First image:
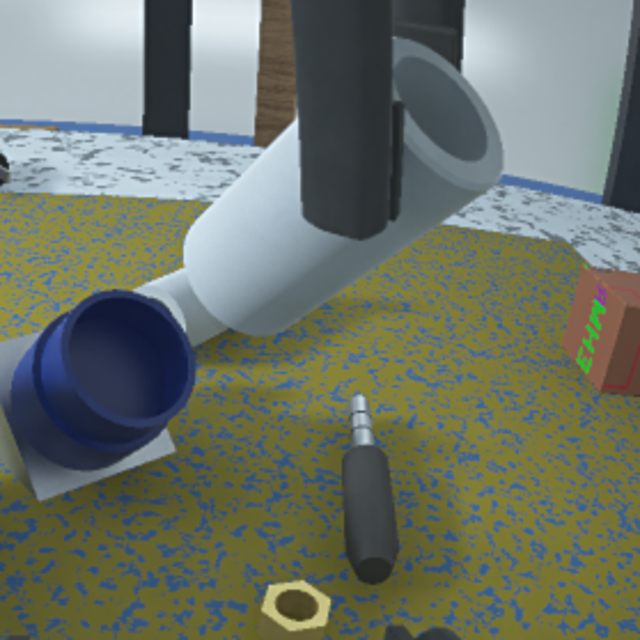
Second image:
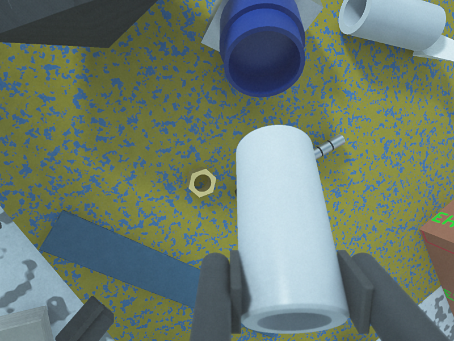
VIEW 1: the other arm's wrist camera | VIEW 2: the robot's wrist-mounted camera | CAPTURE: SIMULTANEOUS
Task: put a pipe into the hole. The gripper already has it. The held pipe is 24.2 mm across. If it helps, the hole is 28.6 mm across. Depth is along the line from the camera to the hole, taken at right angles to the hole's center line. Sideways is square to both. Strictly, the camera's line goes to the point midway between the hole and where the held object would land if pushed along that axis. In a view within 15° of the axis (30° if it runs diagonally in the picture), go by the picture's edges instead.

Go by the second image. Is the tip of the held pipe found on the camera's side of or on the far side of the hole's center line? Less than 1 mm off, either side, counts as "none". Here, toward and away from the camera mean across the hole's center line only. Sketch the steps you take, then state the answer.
The second image: tip at [273, 152], hole at [264, 65]
The first image: tip at [245, 271], hole at [130, 356]
Let g be the gap along the axis, d the offset away from the second image's camera, and s the offset to the right in the second image
s ≈ -0.3 mm
In the second image it looks 26.7 mm out along the axis: 0.56 g + 0.83 d = 26.7
In the first image it looks 2.0 mm across the axis (down is positive): 0.95 d - 0.31 s = 2.0
Solving: g = 44.7 mm, d = 2.0 mm
Answer: Far side
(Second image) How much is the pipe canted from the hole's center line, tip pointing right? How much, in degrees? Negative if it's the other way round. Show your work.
Tip at [273, 152]
50 mm back along its center line: [293, 321]
If it were straight, that would be at [294, 321]
The difference has a component of 0.3 px left
At about 4.54 px/mm, that's 0.3 / 4.54 = 0.1 mm
Its tail end leans asin(0.1 / 50) = 0° that way
Answer: 0
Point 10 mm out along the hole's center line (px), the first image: [150, 338]
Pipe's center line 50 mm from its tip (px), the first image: [441, 108]
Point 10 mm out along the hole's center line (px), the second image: [266, 80]
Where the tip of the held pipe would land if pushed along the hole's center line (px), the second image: [264, 69]
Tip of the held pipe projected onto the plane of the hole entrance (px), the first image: [137, 362]
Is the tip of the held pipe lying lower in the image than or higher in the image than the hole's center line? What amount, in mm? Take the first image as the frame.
Lower, 2.0 mm
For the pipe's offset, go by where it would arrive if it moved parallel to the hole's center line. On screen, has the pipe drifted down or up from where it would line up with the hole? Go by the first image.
Down
